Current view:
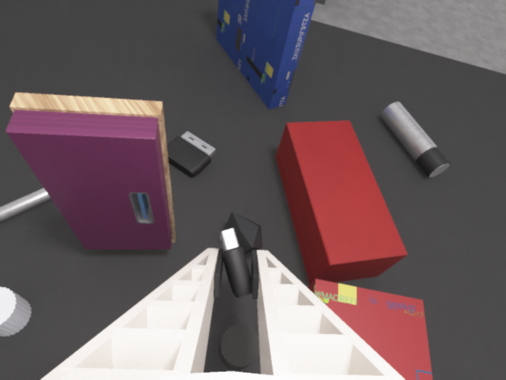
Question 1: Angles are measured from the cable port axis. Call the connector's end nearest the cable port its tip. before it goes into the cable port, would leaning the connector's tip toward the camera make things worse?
yes

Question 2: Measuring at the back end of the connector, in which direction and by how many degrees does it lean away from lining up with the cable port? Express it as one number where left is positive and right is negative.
-17°

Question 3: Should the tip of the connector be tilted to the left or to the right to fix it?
The tip should be tilted to the right.

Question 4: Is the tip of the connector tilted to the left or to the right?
The tip is tilted to the left.

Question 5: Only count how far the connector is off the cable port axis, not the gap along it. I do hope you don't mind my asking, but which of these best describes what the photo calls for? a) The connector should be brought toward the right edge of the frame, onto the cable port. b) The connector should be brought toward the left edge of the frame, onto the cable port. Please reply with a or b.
b

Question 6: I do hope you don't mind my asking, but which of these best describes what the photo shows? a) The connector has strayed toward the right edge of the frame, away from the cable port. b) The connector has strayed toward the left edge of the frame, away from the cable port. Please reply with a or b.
a
